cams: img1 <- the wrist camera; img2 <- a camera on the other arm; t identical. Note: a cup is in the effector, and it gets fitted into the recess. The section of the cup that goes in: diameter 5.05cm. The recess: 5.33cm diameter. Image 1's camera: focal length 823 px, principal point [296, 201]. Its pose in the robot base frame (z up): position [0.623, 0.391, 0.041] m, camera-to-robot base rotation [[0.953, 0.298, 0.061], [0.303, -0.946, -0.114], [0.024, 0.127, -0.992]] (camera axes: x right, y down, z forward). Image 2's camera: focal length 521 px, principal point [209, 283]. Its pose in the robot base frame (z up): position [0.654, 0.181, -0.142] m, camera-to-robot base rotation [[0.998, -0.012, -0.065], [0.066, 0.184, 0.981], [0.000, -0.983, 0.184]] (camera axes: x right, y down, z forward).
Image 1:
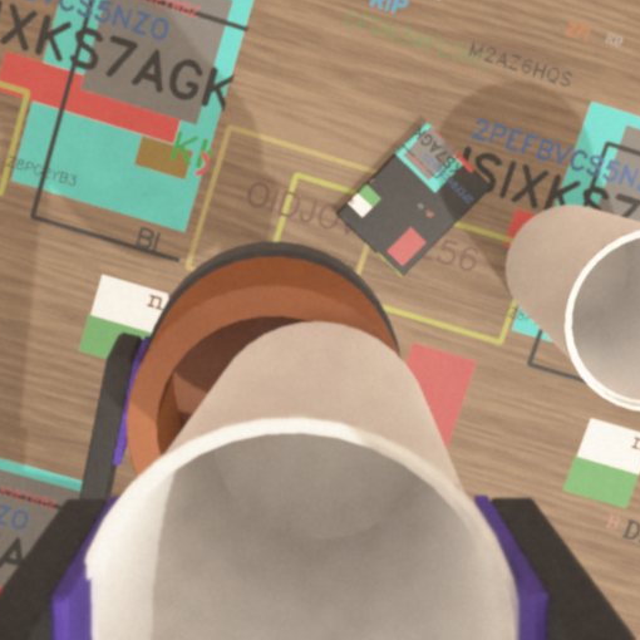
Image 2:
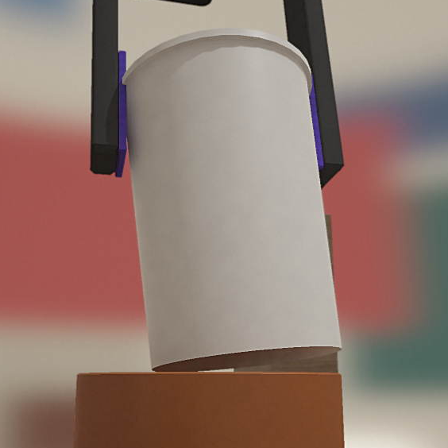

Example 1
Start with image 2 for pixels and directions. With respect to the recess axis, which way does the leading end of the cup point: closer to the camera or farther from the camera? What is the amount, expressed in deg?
Closer, 3 deg
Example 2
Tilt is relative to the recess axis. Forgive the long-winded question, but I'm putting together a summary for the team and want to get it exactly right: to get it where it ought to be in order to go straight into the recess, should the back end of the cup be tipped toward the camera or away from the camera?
Toward
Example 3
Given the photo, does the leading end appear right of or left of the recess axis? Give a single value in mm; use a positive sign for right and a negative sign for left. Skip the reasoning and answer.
+9.7
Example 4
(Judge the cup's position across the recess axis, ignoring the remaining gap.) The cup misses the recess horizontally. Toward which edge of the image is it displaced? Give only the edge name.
right
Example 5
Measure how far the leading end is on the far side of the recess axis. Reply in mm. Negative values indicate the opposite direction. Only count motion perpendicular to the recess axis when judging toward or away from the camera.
+3.2
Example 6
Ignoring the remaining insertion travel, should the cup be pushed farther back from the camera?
No.
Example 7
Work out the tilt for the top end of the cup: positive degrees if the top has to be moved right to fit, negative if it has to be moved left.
+6°
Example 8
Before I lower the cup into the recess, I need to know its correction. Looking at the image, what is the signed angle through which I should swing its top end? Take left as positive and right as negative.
-6°
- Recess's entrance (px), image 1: [272, 428]
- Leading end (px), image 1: [318, 432]
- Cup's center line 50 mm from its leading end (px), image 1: [306, 533]
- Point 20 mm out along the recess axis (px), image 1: [272, 467]
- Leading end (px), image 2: [245, 360]
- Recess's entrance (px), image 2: [209, 373]
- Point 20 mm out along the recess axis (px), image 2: [209, 297]
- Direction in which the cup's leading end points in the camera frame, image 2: [0.10, 0.97, -0.23]
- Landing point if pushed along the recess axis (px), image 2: [246, 373]
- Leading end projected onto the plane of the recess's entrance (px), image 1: [317, 426]
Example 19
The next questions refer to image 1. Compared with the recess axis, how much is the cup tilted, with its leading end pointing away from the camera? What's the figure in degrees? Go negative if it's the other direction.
+5
